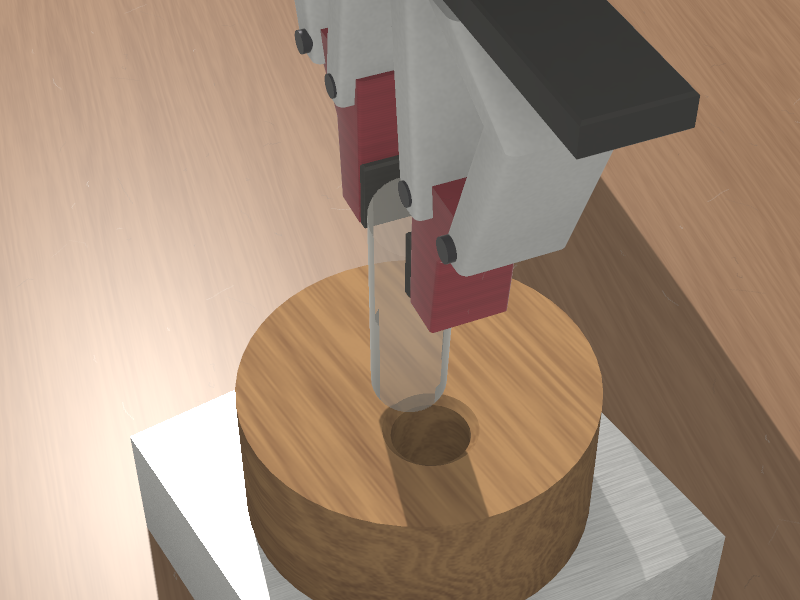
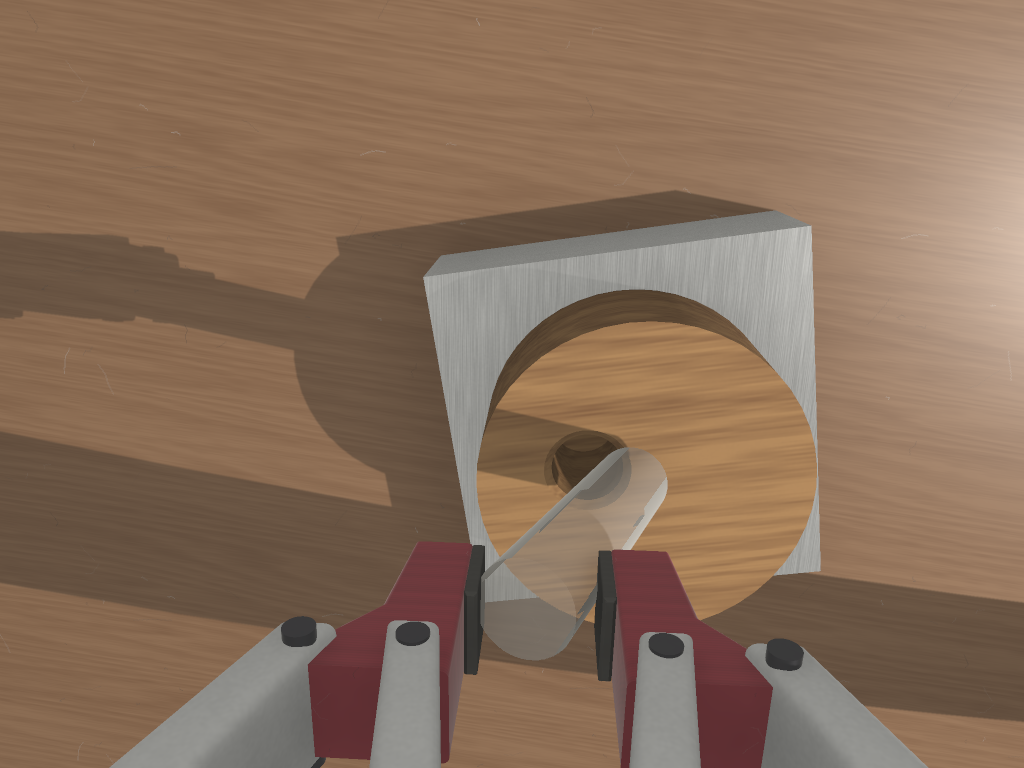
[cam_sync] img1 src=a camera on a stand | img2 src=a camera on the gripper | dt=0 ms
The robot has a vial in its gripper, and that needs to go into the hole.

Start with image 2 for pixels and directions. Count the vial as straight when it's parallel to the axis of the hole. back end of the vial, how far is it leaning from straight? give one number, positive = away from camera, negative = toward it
-11.2°

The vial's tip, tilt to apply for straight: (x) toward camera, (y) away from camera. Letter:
x

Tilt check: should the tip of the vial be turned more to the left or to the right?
left

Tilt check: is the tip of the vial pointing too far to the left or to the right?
right

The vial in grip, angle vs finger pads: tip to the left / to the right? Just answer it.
right
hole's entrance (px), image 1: [430, 428]
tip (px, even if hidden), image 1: [408, 378]
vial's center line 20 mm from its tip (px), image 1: [410, 340]
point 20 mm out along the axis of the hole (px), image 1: [431, 364]
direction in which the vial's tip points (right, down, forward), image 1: [-0.01, 0.44, 0.90]
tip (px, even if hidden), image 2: [633, 480]
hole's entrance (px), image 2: [587, 470]
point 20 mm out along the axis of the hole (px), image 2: [590, 508]
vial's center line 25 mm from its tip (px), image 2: [605, 513]
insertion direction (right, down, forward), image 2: [0.05, -0.32, 0.95]
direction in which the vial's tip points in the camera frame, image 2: [0.37, -0.16, 0.91]
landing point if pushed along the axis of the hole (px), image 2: [630, 470]
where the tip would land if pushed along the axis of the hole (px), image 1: [408, 397]

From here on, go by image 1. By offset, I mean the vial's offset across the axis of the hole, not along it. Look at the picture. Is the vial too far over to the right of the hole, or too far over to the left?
left

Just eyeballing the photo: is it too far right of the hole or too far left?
It's too far left.
